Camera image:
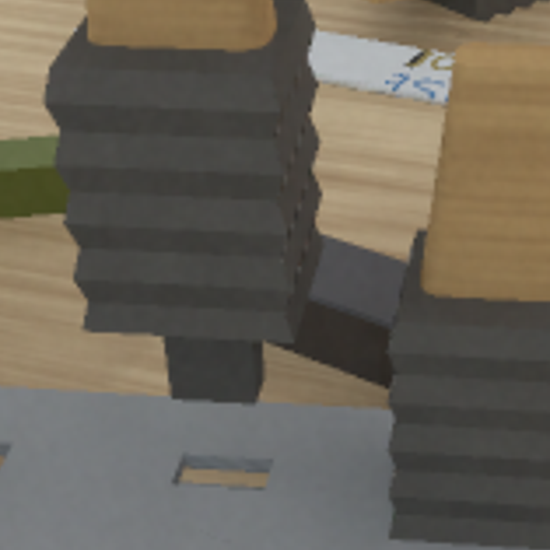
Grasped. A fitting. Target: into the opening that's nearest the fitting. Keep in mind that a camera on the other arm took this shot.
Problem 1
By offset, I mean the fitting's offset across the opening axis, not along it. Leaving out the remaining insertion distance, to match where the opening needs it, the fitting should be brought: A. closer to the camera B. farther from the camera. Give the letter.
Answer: A
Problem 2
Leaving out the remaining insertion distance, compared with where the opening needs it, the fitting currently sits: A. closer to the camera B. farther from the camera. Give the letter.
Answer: B
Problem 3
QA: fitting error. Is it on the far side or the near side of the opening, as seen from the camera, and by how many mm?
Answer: Far side, 1.9 mm
